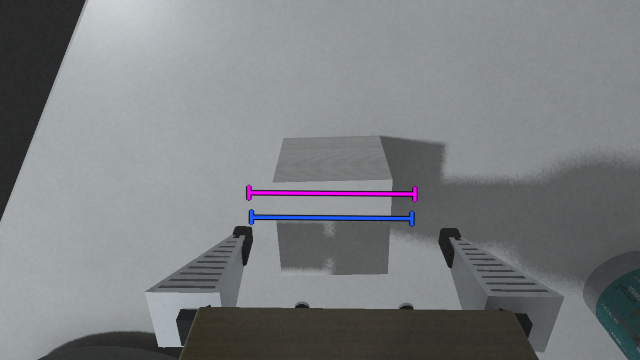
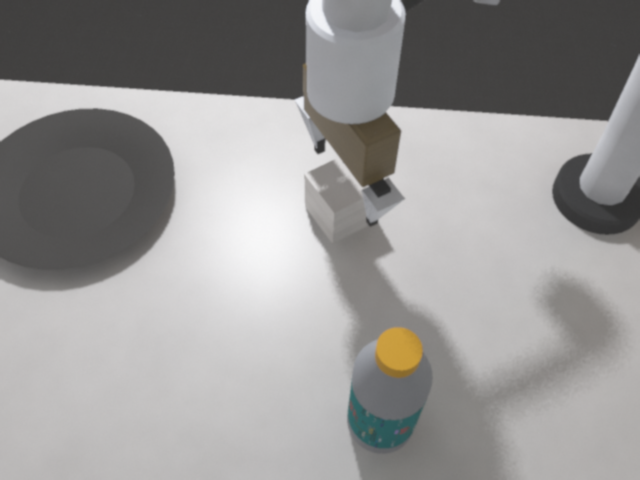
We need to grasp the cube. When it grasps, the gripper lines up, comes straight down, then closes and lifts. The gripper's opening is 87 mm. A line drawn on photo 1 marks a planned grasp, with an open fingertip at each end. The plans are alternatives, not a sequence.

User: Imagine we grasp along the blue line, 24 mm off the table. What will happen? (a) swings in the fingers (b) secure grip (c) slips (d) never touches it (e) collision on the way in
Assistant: b

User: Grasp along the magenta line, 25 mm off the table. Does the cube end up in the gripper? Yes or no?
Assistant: Yes
